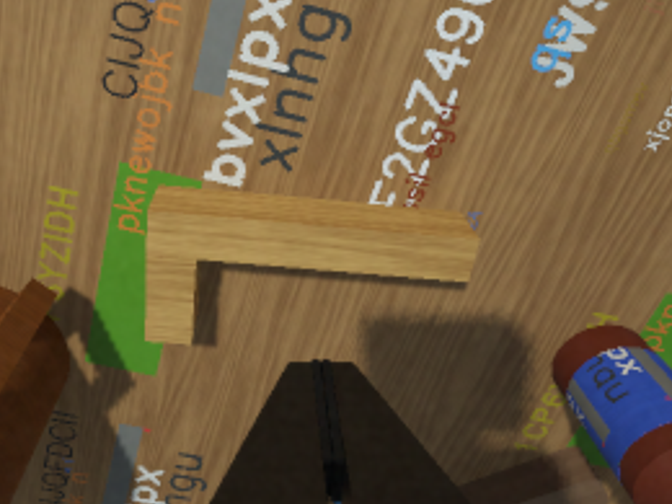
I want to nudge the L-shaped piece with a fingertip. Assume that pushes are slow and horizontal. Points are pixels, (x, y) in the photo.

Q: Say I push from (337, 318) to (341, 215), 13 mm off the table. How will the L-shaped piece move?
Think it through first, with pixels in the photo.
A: In the photo, it goes mostly up.
The center of mass is at (275, 245).
The push's line passes right of the center of mass.
Pushing up, right of the center of mass, turns it counterclockwise.
Answer: It slides, and turns counterclockwise by about 20° (seen from above).
